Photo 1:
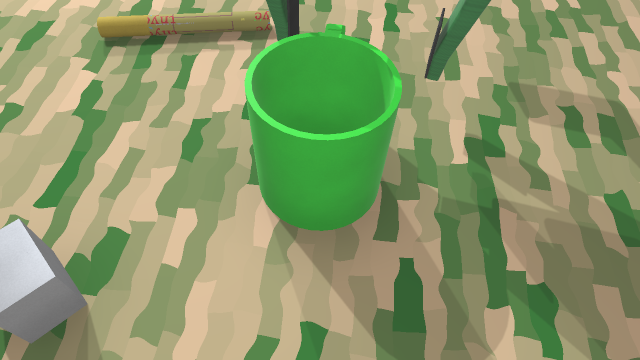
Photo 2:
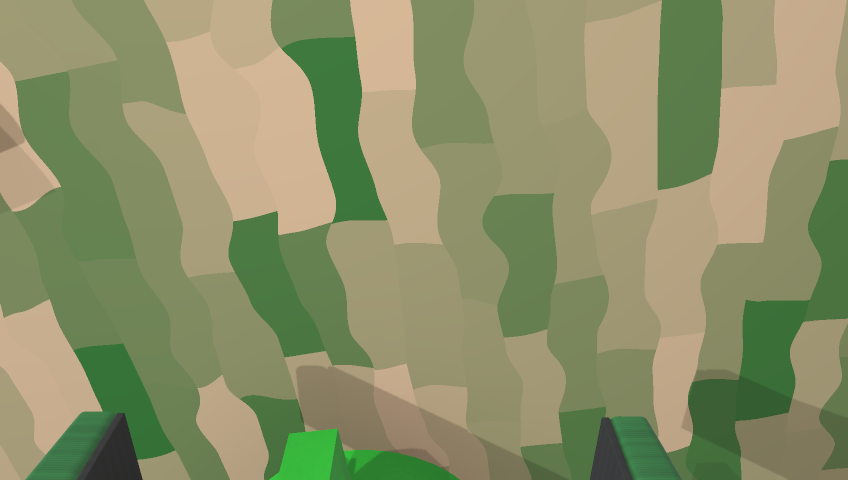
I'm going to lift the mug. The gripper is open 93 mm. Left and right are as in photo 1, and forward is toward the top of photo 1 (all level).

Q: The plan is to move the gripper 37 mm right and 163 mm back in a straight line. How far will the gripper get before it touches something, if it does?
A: About 43 mm
